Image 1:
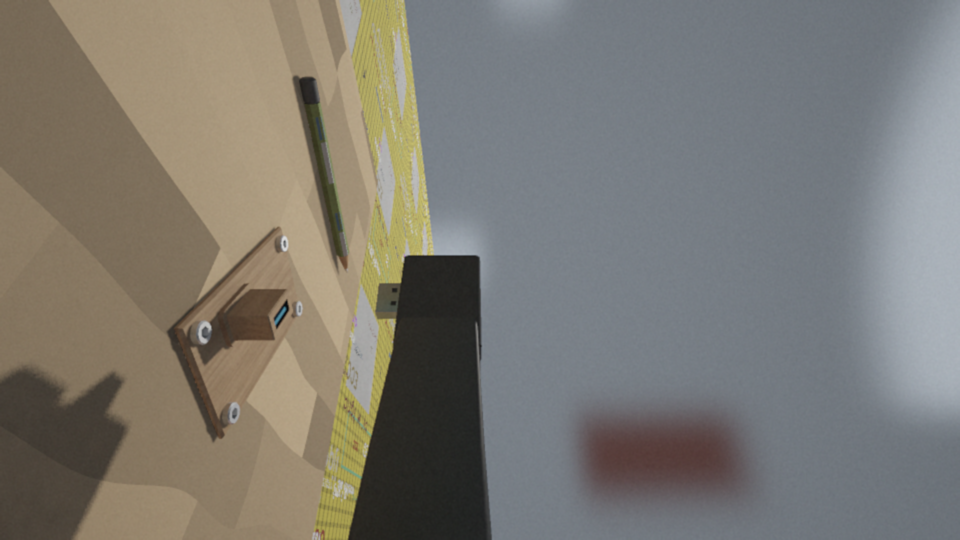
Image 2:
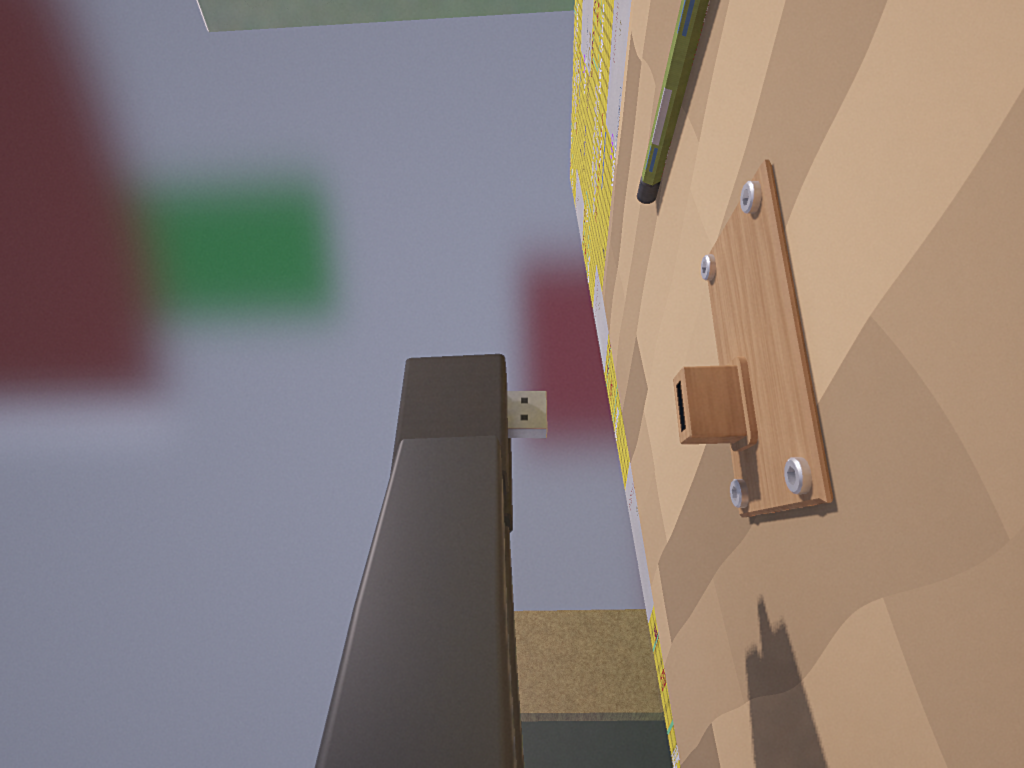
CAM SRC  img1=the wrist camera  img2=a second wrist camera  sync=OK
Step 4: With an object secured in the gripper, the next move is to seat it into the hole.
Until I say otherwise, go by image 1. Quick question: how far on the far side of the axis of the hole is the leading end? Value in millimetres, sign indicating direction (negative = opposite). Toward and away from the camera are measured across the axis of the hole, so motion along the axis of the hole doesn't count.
-2.4

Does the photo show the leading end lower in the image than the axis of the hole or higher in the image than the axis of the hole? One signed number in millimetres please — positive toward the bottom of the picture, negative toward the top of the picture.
-4.0

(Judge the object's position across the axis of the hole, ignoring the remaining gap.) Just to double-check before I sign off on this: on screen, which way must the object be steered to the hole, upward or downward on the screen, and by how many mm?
Downward, 4.0 mm

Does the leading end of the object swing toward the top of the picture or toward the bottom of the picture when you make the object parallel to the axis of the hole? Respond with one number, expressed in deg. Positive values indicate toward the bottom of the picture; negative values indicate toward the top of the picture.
-1

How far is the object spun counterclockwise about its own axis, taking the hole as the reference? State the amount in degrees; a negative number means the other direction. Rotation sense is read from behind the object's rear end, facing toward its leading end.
22
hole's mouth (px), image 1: [281, 313]
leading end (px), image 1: [377, 301]
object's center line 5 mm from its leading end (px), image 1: [392, 300]
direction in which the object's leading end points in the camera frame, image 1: [-1.00, 0.01, -0.05]
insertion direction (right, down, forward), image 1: [-1.00, 0.00, -0.03]
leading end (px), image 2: [546, 414]
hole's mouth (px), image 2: [680, 406]
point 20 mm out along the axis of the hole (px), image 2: [598, 408]
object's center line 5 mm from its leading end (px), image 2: [527, 414]
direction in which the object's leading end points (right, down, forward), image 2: [1.00, 0.00, -0.05]
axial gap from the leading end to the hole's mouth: 32.6 mm
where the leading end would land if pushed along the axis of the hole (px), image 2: [676, 410]
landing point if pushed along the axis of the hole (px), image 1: [279, 301]

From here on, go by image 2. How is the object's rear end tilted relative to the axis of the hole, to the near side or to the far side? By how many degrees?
0°
